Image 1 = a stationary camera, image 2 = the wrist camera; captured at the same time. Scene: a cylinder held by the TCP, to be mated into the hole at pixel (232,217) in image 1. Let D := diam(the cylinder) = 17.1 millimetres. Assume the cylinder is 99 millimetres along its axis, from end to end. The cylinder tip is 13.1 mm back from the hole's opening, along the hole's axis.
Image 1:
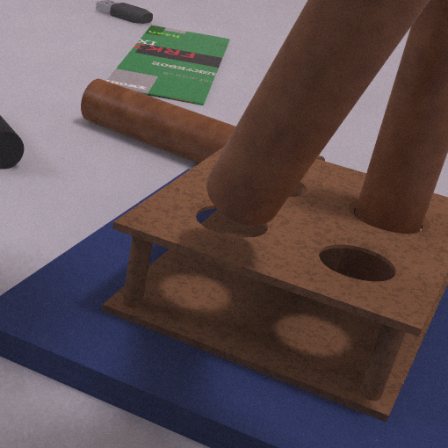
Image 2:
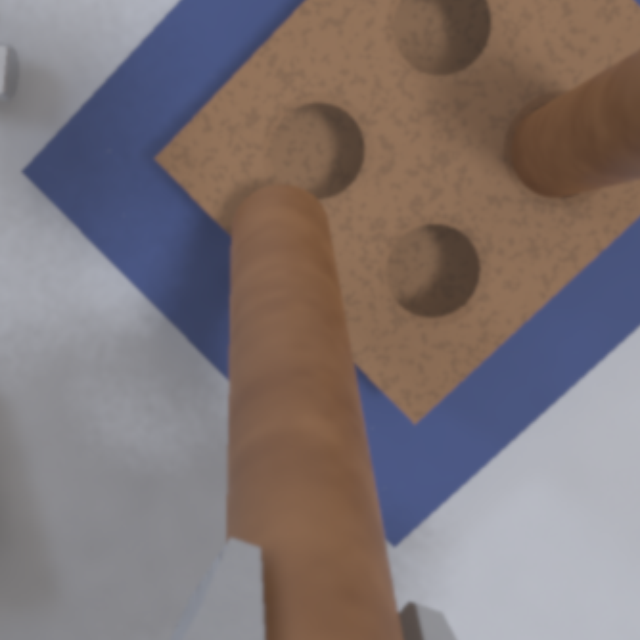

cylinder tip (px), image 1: [243, 193]
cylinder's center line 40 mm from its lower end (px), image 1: [333, 52]
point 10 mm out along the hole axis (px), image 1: [241, 179]
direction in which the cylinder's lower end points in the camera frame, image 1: [-0.27, 0.48, 0.83]
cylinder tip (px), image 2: [280, 230]
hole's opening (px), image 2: [317, 150]
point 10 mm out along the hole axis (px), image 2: [320, 144]
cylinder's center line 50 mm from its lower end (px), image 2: [293, 397]
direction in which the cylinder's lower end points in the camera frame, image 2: [0.03, -0.59, 0.81]
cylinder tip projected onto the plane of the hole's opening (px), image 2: [280, 232]
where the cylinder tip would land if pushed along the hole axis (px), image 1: [231, 247]
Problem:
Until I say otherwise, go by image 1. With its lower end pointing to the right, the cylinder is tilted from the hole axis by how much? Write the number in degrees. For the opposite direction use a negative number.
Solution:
-15
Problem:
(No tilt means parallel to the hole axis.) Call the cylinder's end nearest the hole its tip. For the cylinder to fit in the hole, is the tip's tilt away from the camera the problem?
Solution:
Yes
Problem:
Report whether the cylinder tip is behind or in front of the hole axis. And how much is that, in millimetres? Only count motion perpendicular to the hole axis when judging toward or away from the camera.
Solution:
in front, 16.5 mm
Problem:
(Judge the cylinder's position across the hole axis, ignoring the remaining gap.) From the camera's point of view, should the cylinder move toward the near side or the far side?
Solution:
Toward the far side.
